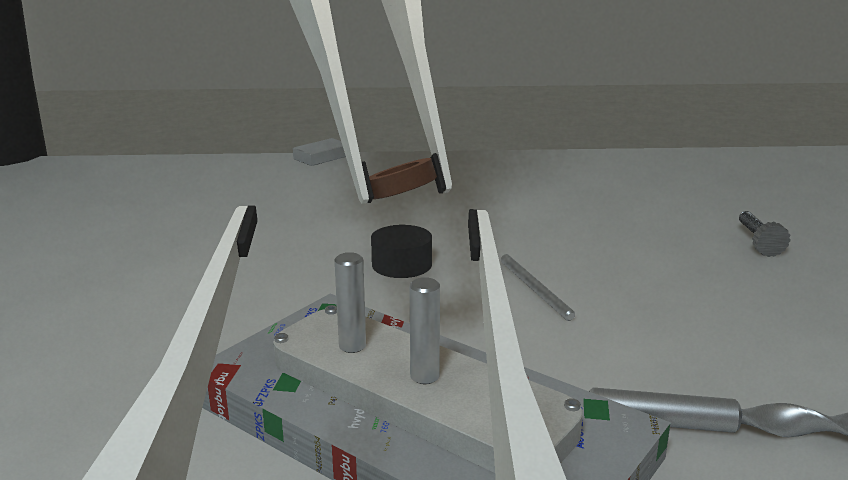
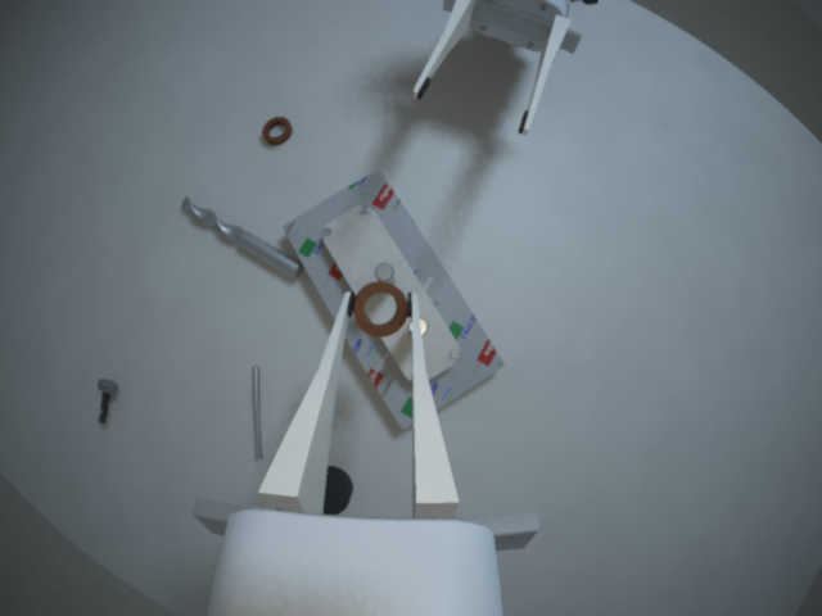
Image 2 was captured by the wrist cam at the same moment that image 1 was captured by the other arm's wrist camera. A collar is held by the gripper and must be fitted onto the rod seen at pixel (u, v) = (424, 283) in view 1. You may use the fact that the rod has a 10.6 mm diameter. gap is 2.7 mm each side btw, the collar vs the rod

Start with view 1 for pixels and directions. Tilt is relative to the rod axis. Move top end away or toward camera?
toward
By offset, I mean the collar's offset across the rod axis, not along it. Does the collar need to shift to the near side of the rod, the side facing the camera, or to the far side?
near
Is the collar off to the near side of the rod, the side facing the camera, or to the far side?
far
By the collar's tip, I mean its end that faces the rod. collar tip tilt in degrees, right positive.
17
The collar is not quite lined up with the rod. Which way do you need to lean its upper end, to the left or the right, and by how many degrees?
To the right, 17°
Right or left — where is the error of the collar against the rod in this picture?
Left
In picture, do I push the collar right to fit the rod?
Yes
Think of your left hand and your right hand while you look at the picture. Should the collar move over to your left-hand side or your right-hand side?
It should move over to the right-hand side.
